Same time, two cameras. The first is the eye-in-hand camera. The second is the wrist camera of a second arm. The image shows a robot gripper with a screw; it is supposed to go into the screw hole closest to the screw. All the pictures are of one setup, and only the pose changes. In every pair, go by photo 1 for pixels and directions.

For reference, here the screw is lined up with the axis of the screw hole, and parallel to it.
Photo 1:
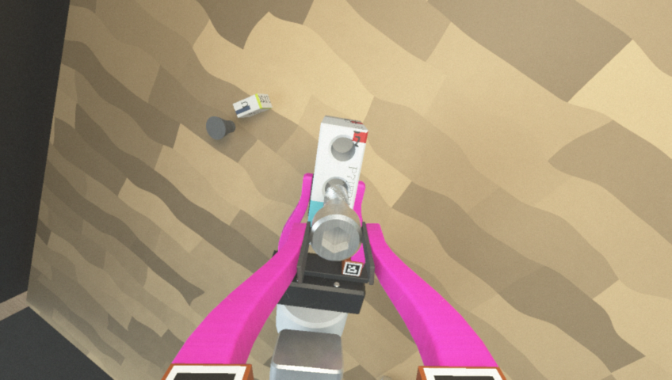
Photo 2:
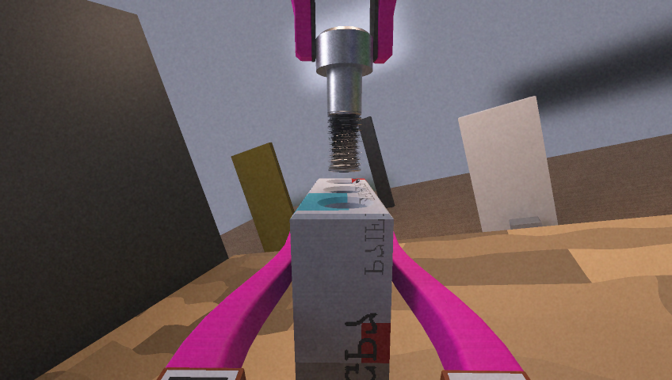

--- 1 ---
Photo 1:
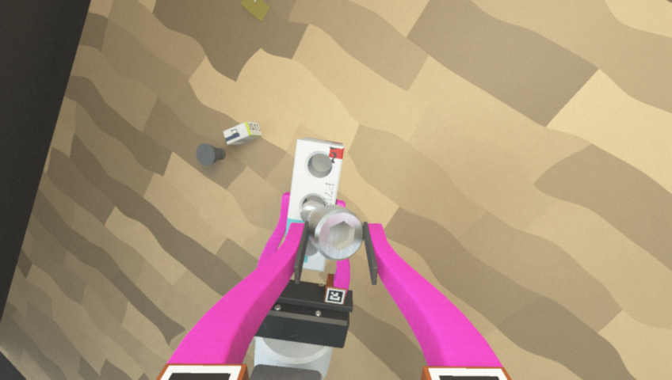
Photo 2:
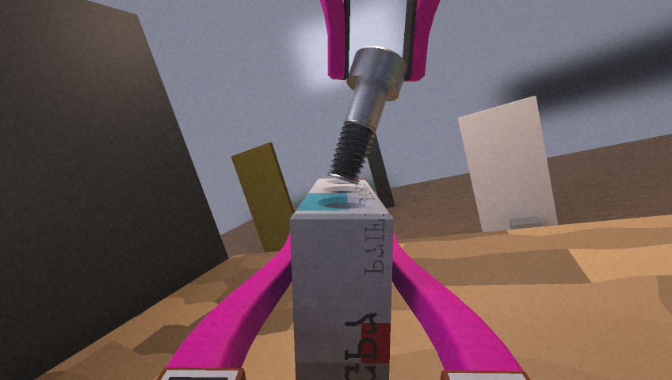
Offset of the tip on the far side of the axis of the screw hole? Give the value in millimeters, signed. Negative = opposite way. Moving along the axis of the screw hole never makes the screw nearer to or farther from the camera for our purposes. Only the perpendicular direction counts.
1.8
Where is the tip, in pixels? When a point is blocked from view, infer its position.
[311, 211]
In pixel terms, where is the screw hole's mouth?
[313, 207]
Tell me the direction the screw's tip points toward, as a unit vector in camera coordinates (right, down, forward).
[-0.33, -0.11, 0.94]
